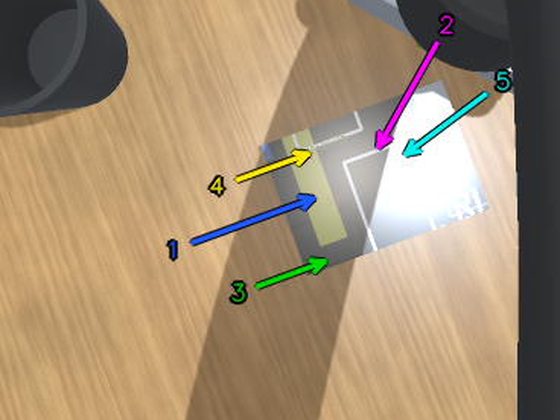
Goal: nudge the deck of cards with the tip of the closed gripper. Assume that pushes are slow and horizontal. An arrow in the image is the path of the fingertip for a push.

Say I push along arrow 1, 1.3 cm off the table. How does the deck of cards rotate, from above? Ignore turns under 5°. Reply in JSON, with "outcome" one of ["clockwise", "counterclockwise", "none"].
{"outcome": "none"}
